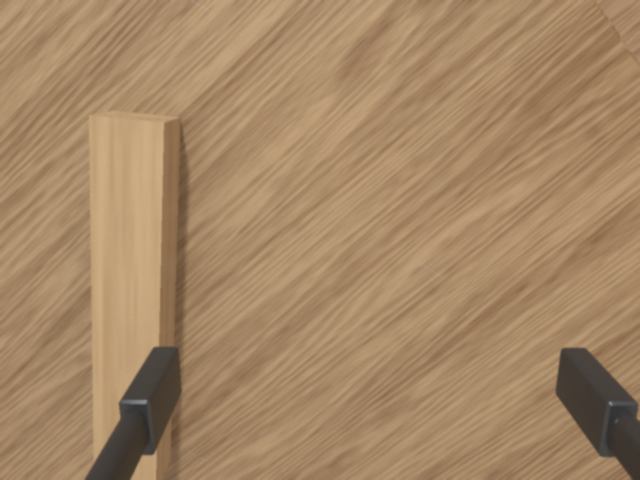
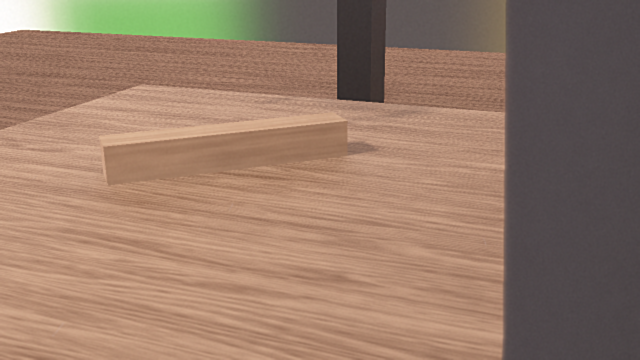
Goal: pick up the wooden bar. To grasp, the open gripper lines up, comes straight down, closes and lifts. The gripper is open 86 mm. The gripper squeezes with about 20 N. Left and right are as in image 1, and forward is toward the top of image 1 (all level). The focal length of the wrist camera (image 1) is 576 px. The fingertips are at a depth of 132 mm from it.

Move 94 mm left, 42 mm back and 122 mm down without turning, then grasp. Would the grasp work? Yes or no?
Yes

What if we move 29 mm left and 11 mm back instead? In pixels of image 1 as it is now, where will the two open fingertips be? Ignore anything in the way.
(59, 410) and (426, 412)
